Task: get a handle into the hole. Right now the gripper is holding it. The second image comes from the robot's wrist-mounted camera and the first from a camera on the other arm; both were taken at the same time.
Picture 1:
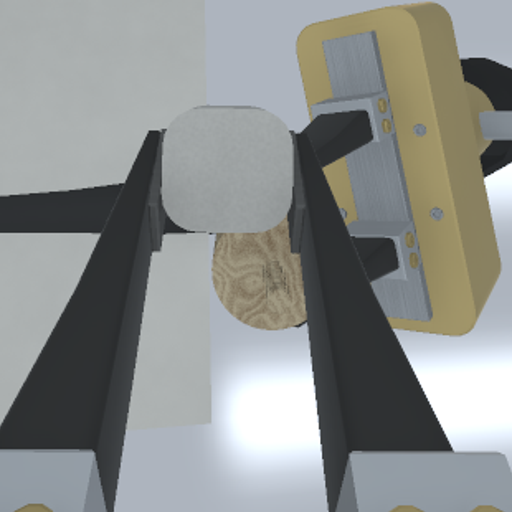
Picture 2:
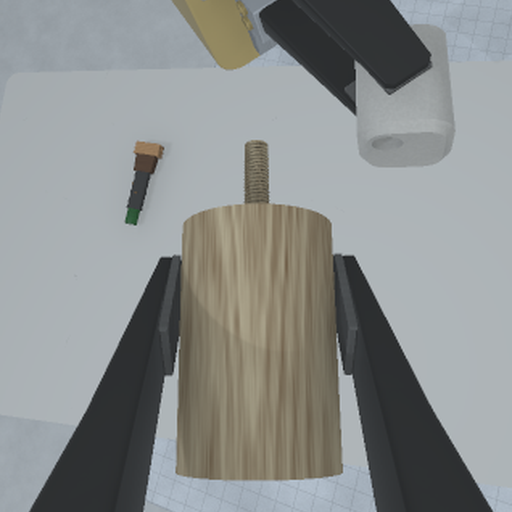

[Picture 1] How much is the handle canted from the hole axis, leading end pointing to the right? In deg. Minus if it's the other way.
0

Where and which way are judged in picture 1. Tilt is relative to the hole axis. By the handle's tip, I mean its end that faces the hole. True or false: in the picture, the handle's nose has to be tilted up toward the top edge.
True

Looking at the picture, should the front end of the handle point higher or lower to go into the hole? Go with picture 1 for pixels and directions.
higher

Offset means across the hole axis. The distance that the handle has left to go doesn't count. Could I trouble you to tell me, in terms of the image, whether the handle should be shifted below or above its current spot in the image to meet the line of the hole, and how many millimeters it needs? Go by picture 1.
Above, 31.1 mm

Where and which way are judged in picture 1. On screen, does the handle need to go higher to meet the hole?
Yes
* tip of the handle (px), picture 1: [279, 302]
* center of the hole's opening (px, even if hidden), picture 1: [247, 172]
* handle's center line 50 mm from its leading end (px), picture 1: [266, 237]
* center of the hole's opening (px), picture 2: [387, 143]
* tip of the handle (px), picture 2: [256, 144]
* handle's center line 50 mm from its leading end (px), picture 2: [258, 361]
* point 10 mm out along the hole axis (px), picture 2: [388, 181]
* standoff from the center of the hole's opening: 2.4 mm
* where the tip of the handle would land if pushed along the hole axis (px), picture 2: [256, 136]
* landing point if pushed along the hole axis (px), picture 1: [280, 305]

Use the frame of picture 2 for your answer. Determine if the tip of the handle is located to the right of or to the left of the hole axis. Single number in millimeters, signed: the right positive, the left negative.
-31.7

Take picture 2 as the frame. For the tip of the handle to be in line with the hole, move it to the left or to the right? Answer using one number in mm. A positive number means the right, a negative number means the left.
31.7
